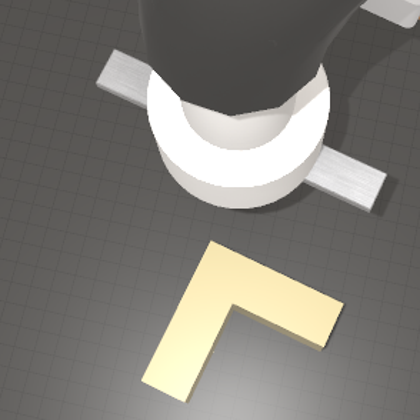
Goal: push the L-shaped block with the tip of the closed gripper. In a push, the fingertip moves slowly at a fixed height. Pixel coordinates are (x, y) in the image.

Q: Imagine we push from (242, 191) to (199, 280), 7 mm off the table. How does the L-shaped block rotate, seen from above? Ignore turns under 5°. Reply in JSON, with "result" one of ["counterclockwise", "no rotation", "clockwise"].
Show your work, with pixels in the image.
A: In the image, it goes mostly down.
The center of mass is at (234, 316).
The push's line passes left of the center of mass.
Pushing down, left of the center of mass, turns it counterclockwise.
Answer: {"result": "counterclockwise"}
